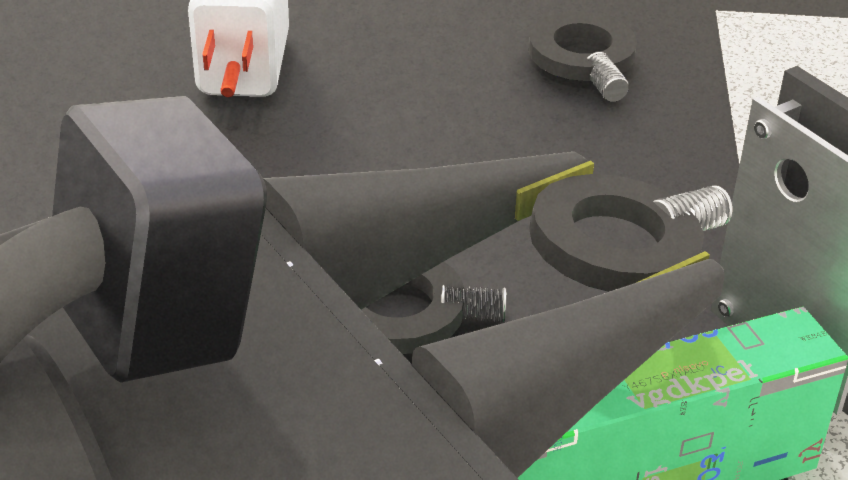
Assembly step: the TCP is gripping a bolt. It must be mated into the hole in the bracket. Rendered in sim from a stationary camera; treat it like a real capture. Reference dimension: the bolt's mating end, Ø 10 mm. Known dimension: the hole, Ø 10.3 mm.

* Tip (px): (719, 205)
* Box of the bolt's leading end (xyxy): [705, 185, 733, 225]
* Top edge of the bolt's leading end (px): (712, 186)
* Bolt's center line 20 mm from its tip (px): (652, 222)
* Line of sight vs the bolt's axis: 50°
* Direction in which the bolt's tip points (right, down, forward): [0.86, -0.21, 0.47]
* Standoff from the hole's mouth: 0.0219 m
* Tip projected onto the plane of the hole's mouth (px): (786, 176)
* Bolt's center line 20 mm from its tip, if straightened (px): (654, 233)
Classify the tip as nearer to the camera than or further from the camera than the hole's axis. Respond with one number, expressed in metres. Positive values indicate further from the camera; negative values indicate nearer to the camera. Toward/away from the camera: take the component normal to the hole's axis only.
0.0011
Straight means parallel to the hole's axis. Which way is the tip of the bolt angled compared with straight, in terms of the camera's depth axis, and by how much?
Away from the camera, 3°
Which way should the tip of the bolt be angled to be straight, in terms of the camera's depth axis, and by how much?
Toward the camera, 3°
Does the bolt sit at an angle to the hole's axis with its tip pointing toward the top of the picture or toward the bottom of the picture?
Down
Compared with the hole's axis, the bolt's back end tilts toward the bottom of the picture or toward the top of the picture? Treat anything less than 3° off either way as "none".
Up
